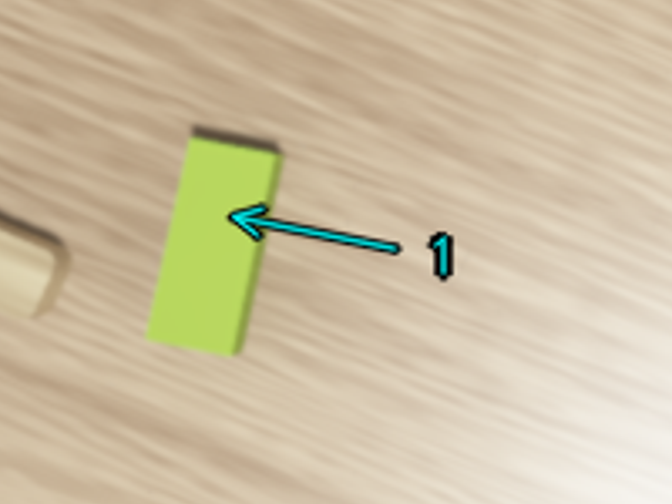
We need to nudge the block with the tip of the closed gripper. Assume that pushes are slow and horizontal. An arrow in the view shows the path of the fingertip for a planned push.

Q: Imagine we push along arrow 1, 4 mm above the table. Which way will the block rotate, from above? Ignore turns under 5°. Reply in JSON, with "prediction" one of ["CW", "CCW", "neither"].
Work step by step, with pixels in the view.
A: The push goes from [395, 248] to [234, 216].
In the view, it goes mostly left.
The center of mass is at [216, 245].
The push's line passes above the center of mass.
Pushing left, above the center of mass, turns it counterclockwise.
Answer: {"prediction": "CCW"}
